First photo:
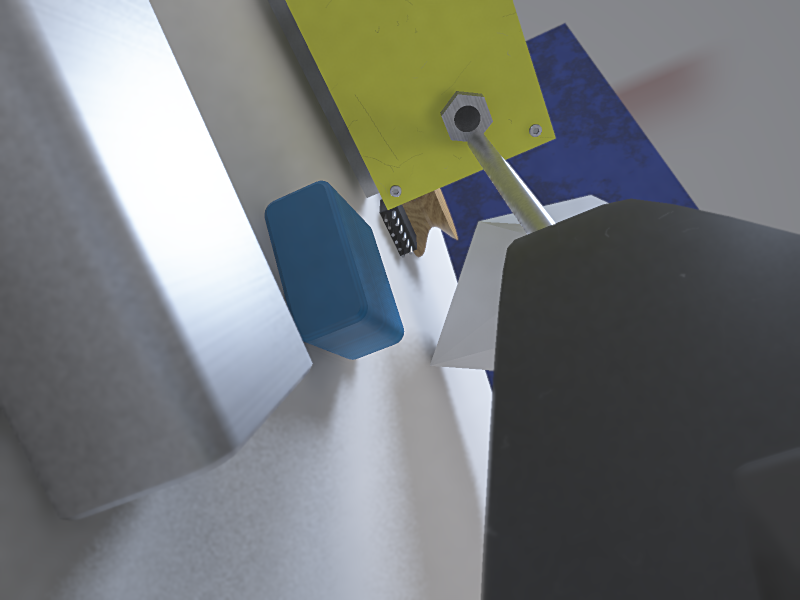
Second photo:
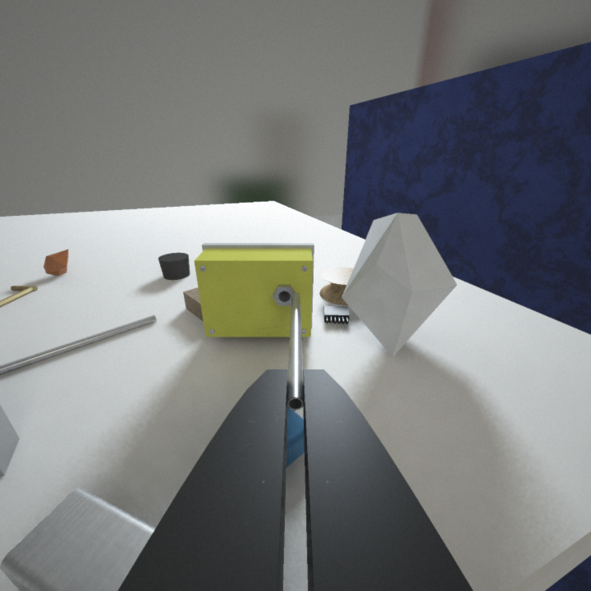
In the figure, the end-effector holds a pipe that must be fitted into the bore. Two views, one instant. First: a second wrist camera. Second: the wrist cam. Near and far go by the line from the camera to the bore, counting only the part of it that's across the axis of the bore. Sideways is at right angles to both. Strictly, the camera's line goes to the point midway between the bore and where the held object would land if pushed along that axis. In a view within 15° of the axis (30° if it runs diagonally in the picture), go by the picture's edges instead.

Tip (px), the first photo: (476, 141)
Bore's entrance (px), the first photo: (467, 118)
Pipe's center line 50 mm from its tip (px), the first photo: (514, 192)
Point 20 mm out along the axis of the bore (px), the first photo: (475, 136)
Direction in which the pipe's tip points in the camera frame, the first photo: [-0.08, -0.49, 0.87]
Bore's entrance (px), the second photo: (284, 296)
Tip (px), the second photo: (295, 296)
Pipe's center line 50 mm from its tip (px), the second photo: (295, 331)
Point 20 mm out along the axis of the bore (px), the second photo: (283, 310)
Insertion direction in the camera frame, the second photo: [0.00, -0.43, 0.90]
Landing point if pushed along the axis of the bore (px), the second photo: (295, 296)
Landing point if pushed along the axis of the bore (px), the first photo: (476, 141)
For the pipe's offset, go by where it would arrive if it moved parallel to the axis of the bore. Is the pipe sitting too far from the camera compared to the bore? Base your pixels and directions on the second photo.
No
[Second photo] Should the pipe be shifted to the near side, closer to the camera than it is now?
No
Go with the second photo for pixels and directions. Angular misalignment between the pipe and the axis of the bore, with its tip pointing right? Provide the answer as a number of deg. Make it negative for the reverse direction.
0
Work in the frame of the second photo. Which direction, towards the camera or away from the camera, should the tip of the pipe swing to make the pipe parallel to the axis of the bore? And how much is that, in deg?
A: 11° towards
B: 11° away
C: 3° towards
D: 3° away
C
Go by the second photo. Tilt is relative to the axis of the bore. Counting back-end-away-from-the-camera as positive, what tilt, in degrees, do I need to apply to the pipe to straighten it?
3 degrees
